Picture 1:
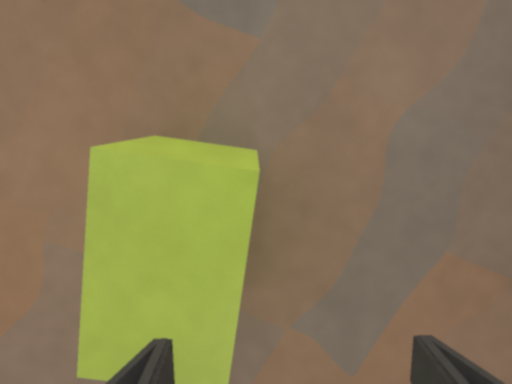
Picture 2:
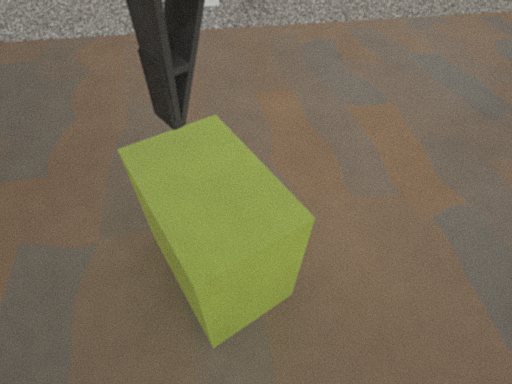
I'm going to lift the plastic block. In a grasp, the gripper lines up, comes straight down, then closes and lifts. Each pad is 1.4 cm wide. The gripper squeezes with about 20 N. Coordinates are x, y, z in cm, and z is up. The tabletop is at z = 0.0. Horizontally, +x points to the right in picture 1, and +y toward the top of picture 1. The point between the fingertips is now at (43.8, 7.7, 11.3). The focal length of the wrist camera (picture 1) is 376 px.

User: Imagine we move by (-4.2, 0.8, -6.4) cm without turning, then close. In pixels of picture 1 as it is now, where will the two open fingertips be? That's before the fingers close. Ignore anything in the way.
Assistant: (106, 249) and (255, 248)

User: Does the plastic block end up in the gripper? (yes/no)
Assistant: yes
